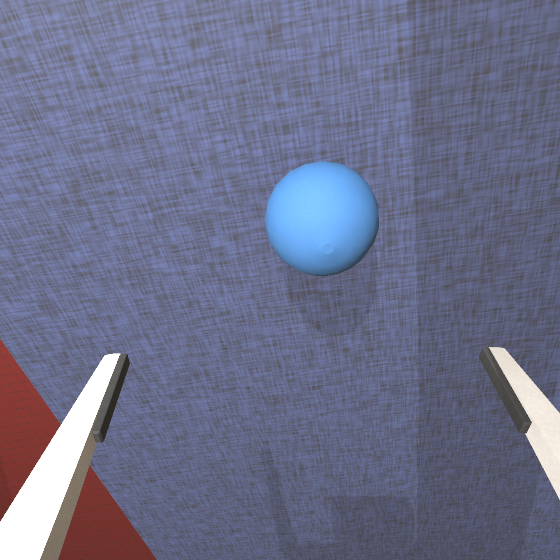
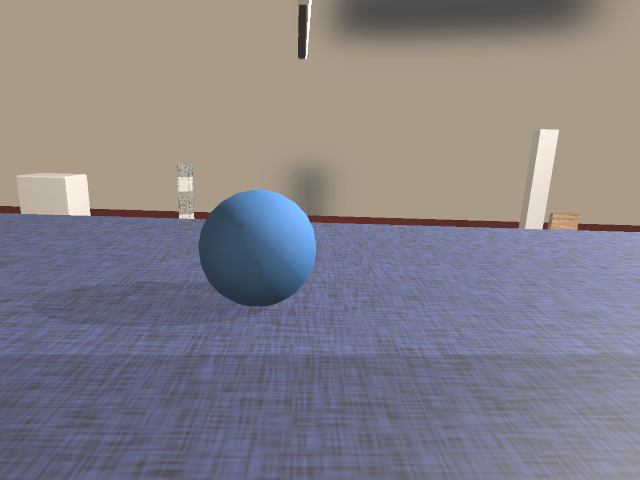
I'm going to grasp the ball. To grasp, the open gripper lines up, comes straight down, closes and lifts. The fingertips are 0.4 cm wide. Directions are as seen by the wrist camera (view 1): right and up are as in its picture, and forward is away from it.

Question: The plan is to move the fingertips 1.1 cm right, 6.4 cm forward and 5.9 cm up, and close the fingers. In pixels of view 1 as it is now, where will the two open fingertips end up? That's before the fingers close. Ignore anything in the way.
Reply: [204, 195] and [440, 192]

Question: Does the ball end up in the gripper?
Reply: No

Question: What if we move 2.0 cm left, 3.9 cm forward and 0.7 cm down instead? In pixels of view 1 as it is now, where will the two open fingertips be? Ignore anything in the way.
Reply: [111, 358] and [382, 353]

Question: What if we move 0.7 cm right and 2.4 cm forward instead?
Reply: [172, 345] and [468, 340]
